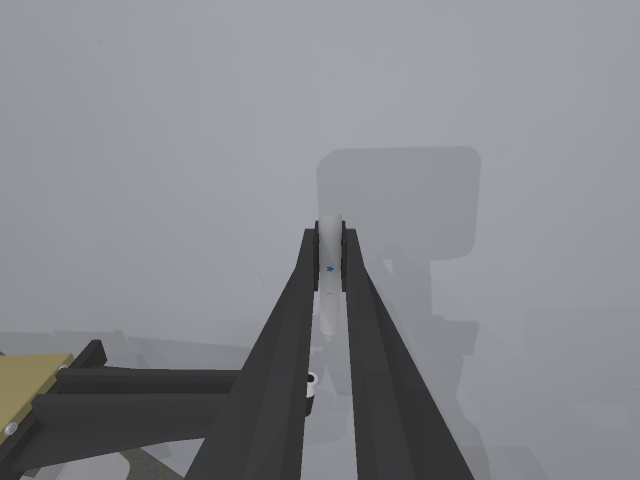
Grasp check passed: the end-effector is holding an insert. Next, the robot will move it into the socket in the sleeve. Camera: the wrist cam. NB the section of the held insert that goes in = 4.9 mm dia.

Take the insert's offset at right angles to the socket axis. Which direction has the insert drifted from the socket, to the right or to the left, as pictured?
It has drifted to the right.
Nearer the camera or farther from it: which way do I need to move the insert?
Farther from it.
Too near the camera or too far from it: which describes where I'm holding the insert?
Too near the camera.
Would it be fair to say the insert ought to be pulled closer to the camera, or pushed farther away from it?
pushed
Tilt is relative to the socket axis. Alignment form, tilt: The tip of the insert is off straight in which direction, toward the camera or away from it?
The tip is off straight by 3° away from the camera.
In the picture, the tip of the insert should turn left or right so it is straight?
left
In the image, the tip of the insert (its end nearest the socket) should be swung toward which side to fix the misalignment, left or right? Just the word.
left
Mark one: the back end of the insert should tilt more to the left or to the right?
right
